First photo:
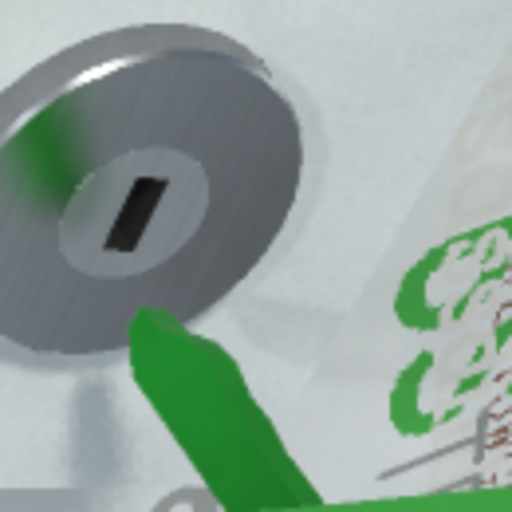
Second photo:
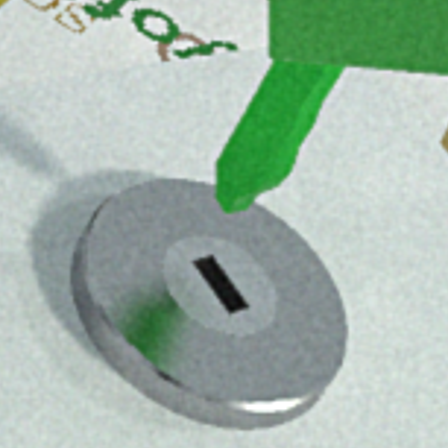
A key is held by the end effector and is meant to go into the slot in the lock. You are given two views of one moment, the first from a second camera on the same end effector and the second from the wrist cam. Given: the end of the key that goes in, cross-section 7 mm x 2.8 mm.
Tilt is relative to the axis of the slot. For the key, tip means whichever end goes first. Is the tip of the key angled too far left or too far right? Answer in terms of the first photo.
Too far left
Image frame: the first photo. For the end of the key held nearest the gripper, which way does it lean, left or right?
right
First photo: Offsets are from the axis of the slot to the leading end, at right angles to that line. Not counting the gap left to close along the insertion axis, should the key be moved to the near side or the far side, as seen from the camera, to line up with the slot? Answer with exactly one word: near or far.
near
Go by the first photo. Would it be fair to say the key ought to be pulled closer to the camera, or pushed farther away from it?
pulled
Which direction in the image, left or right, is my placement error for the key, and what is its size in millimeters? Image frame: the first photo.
Left, 3.5 mm
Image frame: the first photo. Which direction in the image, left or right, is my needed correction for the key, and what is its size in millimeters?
Right, 3.5 mm
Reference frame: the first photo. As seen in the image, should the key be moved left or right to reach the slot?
Right
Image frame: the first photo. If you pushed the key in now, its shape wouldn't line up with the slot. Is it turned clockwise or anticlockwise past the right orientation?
It's turned clockwise past it.
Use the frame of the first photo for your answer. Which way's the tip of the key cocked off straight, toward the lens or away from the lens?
Toward
